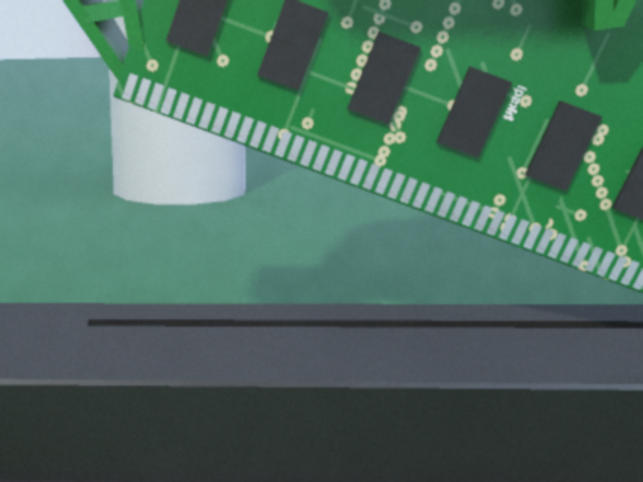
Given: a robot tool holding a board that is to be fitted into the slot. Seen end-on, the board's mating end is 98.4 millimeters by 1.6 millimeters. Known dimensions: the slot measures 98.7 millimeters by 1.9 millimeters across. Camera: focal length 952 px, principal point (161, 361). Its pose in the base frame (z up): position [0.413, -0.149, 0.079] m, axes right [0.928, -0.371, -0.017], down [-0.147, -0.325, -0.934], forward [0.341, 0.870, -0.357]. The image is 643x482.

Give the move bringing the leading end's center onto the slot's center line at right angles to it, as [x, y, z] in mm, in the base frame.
[-2.4, 2.5, 0.4]
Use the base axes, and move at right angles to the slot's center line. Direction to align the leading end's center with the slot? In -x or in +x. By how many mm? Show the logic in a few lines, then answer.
Move right ≈ -3.4 mm, along [0.79, -0.60, -0.07]
Move away from the camera ≈ 0.5 mm, along [0.59, 0.74, 0.32]
x: -3.4 × 0.79 + 0.5 × 0.59 = -2.4 mm
Final answer: -x, 2.4 mm
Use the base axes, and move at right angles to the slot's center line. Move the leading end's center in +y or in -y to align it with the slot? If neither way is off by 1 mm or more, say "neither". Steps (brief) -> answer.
Move right ≈ -3.4 mm, along [0.79, -0.60, -0.07]
Move away from the camera ≈ 0.5 mm, along [0.59, 0.74, 0.32]
y: -3.4 × -0.6 + 0.5 × 0.74 = 2.4 mm
Final answer: +y
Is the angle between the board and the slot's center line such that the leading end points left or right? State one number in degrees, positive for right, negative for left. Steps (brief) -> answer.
Leading end at (421, 211)
20 mm back along its center line: (479, 80)
If it were straight, that would be at (441, 84)
The difference has a component of 38.5 px right
At about 7.38 px/mm, that's 38.5 / 7.38 = 5.2 mm
Its back end leans asin(5.2 / 20) = 15° that way, so its leading end points left
Final answer: -15
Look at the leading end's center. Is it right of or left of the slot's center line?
Right
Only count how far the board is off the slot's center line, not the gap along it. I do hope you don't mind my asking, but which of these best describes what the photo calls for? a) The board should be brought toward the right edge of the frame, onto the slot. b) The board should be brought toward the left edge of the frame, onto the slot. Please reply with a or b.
b
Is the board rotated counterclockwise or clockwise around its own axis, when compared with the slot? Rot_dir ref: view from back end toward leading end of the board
Clockwise
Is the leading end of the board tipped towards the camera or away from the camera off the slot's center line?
Towards
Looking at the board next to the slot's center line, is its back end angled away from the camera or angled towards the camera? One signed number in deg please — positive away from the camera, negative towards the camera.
+26
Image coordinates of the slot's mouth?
(381, 323)
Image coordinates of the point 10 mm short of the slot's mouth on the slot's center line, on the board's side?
(388, 274)
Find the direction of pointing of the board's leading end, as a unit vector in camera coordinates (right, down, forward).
[-0.33, 0.89, 0.30]
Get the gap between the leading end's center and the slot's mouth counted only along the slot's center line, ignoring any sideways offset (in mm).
22.5 mm
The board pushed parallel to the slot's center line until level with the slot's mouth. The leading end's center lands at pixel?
(402, 328)
